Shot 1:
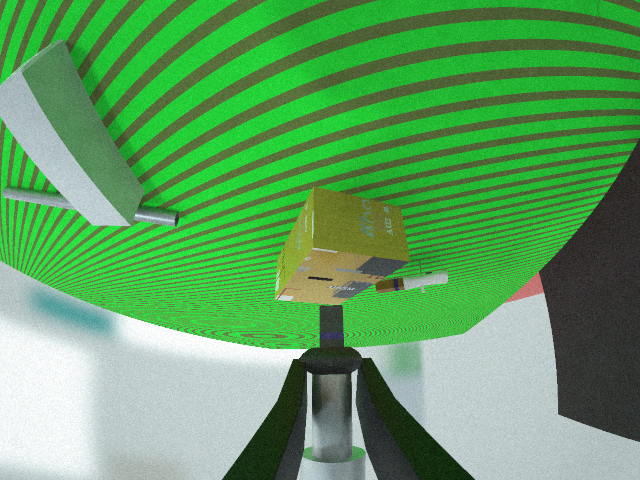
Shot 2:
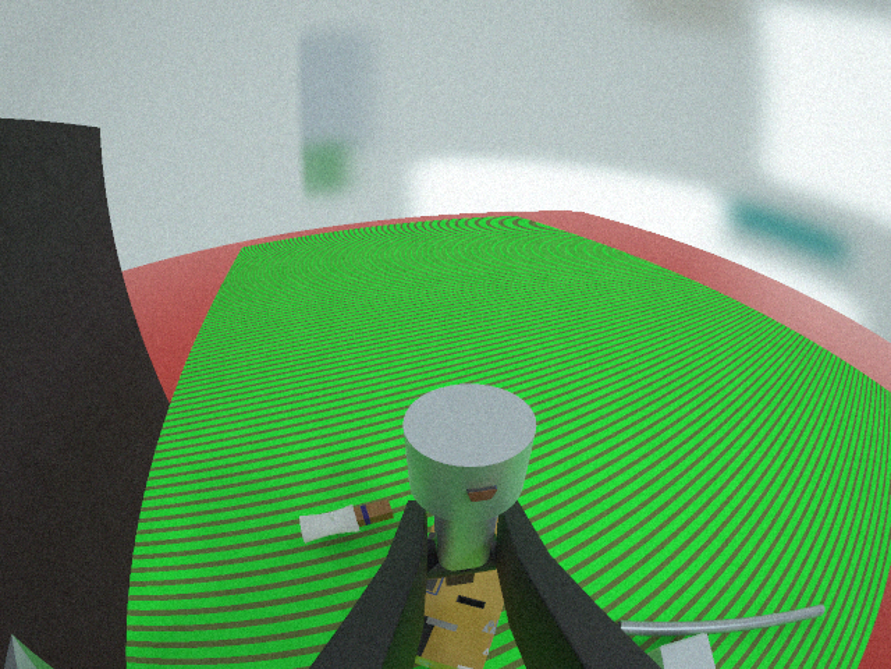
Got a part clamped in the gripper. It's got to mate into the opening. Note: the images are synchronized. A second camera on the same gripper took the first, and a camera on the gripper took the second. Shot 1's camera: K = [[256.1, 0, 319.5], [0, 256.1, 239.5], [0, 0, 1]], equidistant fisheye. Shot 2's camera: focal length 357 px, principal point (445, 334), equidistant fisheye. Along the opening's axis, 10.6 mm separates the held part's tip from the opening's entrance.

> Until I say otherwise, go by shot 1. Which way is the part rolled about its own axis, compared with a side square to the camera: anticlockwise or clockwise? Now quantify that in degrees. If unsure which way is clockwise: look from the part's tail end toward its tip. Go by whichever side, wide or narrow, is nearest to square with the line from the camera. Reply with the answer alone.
Anticlockwise, 6 deg
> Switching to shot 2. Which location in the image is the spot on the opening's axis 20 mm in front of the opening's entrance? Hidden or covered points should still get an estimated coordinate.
(474, 583)
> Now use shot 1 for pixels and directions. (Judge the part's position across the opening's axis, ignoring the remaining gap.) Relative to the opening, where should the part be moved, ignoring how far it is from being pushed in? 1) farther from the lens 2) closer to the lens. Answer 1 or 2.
2
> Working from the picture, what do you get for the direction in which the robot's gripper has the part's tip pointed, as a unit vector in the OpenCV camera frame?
[0.00, -0.88, 0.47]
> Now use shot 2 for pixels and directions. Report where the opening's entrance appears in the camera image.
(470, 602)
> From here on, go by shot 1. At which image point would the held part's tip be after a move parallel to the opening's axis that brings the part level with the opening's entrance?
(330, 282)
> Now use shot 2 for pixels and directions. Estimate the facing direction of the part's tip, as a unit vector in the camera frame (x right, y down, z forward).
[0.00, 0.88, 0.47]
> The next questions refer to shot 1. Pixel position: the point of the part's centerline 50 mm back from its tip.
(332, 424)
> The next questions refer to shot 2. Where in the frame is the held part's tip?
(459, 582)
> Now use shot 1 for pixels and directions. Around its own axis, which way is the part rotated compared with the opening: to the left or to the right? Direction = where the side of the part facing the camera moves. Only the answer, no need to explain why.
Left
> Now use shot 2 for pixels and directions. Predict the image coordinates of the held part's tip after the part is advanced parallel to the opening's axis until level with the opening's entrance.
(458, 591)
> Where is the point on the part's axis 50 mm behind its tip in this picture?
(464, 509)
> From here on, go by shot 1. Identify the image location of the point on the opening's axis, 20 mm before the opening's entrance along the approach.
(320, 326)
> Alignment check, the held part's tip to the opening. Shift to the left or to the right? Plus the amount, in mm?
Left, 4.3 mm
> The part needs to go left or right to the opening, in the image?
Left
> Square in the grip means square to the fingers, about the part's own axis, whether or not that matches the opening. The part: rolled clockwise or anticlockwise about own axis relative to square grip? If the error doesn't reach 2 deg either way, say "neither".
Anticlockwise
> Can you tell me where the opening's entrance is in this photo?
(320, 278)
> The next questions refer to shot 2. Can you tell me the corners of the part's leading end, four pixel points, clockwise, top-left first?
(446, 581), (471, 577), (472, 582), (447, 586)
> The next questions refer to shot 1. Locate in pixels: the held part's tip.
(331, 305)
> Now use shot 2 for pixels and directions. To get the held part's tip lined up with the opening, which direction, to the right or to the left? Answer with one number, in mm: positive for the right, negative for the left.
5.0
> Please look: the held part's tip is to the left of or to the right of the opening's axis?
Left
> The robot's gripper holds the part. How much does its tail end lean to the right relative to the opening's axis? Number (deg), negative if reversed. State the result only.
0
